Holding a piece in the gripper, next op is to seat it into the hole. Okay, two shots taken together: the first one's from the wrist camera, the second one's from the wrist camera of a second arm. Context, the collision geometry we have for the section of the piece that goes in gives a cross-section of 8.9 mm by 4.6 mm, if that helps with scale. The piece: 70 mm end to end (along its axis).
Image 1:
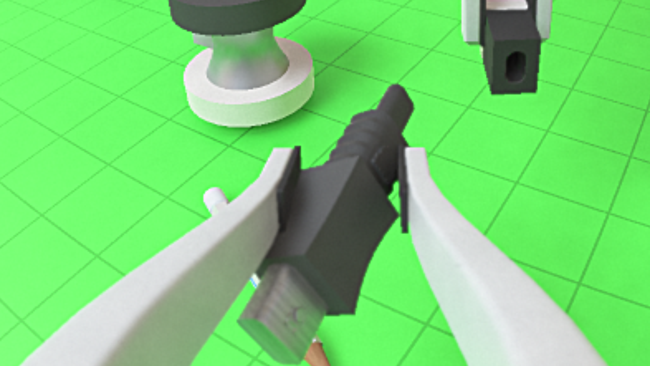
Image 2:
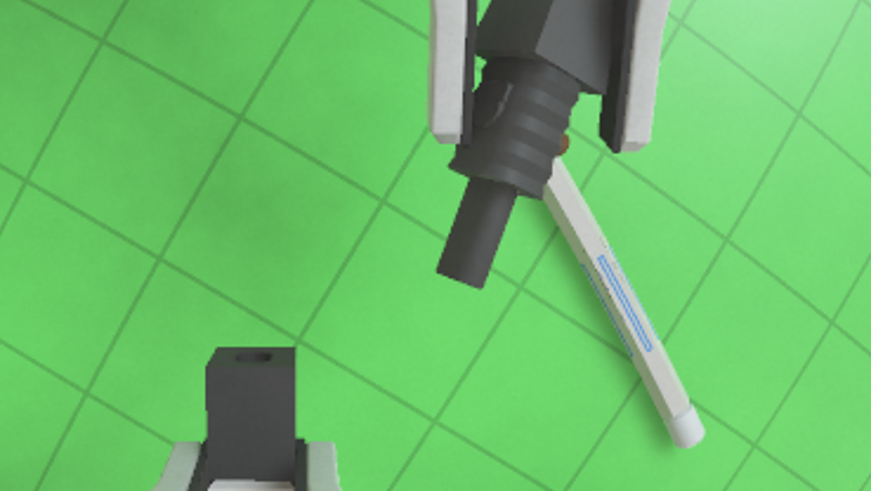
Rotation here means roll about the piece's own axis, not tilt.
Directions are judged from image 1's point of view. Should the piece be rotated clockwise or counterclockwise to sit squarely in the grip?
clockwise

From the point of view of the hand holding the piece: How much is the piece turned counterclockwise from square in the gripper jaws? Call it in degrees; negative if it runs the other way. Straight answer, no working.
31

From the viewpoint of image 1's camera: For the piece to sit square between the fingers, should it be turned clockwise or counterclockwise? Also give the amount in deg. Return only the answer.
31° clockwise

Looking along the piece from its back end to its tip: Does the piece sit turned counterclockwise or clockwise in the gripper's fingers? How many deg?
31° counterclockwise
